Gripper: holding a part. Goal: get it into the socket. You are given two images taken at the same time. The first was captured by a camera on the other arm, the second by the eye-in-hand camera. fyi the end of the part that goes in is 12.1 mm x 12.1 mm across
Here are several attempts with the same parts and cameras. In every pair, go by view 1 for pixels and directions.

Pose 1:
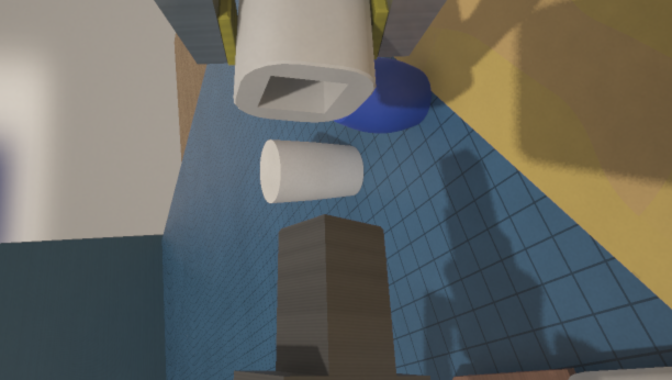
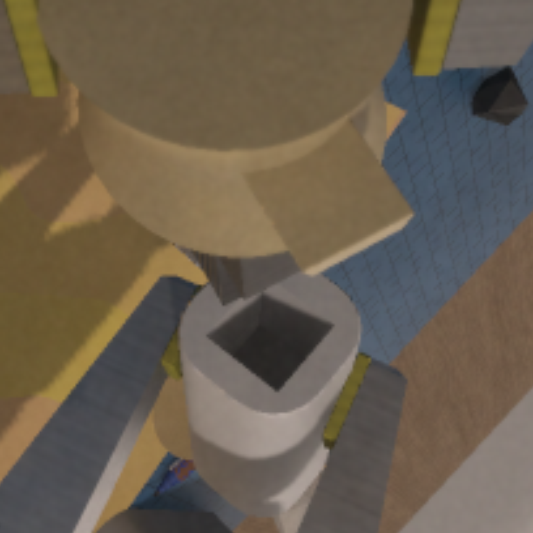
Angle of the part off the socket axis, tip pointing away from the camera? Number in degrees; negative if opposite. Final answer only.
6.0
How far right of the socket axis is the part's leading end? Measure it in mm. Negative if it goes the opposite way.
4.7
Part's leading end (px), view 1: [329, 227]
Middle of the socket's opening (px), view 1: [300, 96]

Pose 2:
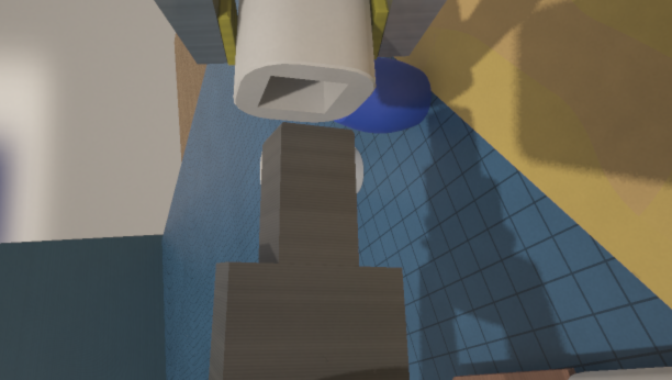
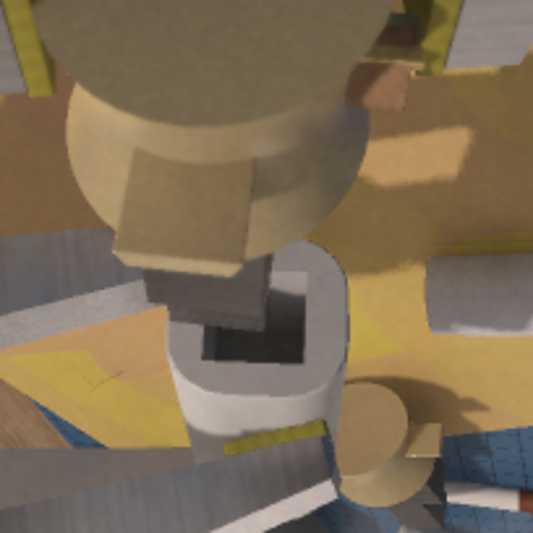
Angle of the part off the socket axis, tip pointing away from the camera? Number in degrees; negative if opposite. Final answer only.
-2.2
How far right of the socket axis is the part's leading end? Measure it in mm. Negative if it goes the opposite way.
1.0
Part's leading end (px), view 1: [305, 136]
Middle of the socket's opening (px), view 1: [300, 96]

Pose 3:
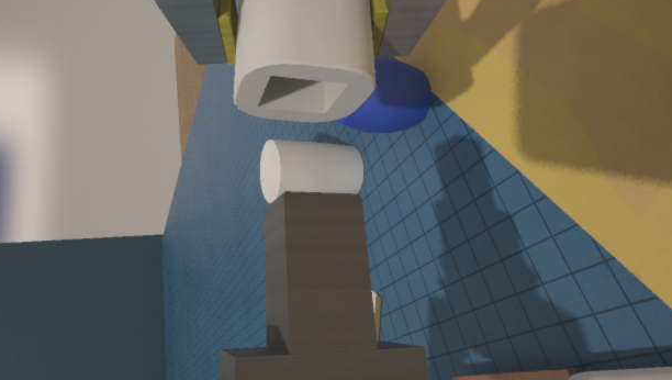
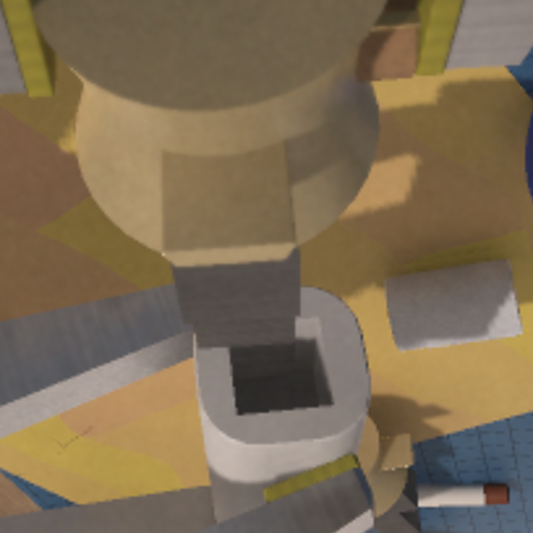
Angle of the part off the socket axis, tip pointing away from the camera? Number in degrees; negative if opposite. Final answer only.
0.9
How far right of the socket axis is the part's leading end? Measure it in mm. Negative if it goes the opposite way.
1.5
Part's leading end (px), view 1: [309, 200]
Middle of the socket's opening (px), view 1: [300, 96]

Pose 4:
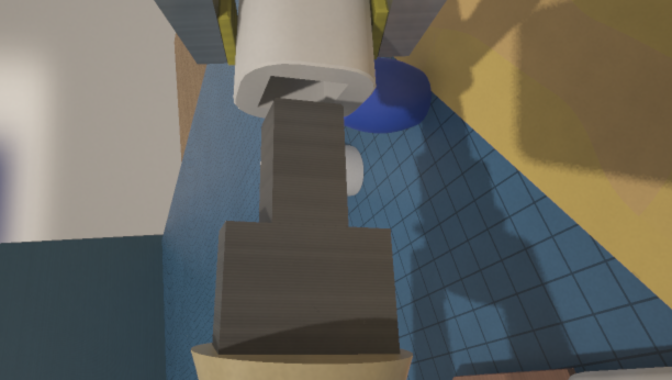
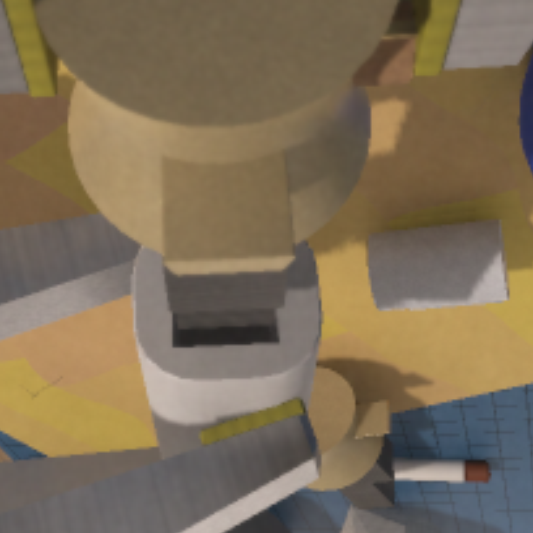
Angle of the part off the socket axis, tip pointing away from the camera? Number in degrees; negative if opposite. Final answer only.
0.0
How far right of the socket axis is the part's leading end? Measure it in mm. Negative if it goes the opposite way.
0.0
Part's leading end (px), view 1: [300, 113]
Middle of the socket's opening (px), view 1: [300, 96]

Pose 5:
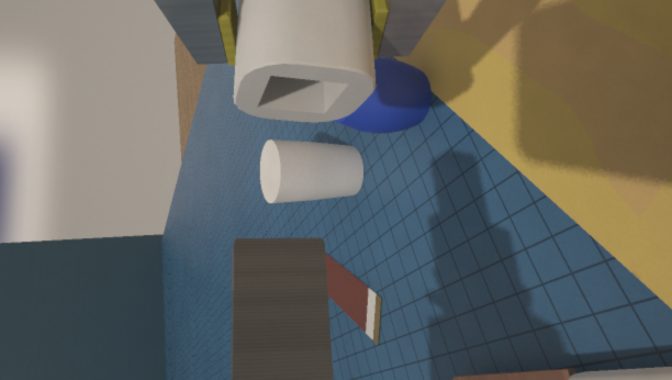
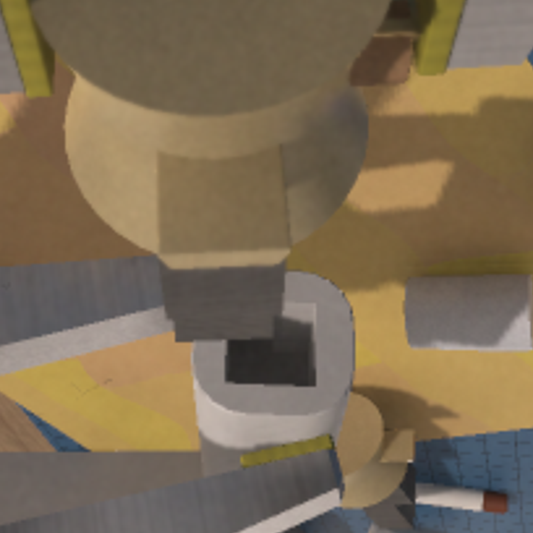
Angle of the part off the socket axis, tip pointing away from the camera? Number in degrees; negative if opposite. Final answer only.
-0.3
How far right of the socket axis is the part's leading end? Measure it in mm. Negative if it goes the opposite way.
-4.0
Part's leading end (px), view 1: [274, 242]
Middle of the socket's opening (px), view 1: [300, 96]

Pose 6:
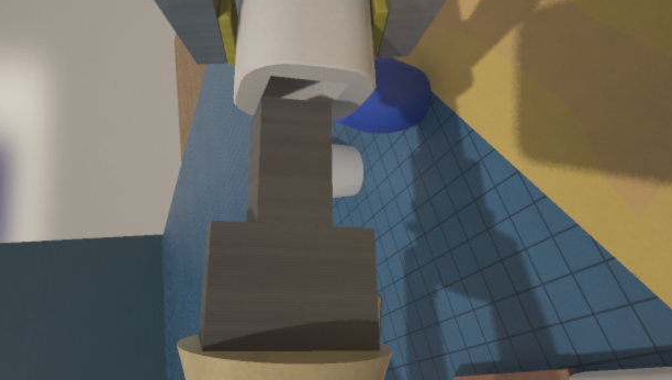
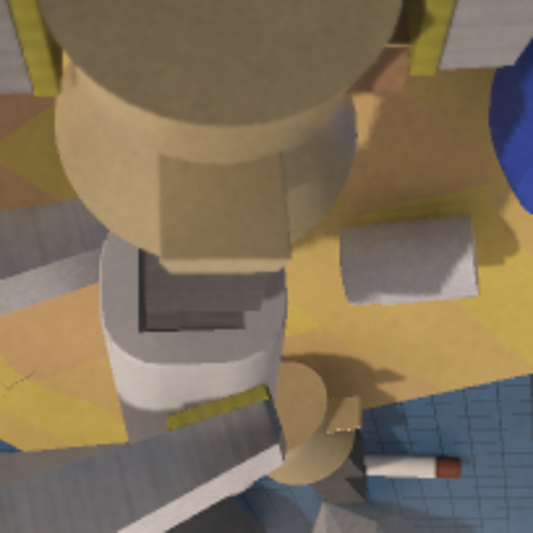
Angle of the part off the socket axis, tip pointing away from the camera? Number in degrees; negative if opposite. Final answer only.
-3.0
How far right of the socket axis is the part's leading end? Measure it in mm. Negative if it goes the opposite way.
-2.1
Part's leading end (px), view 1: [288, 110]
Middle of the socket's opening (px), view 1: [300, 96]
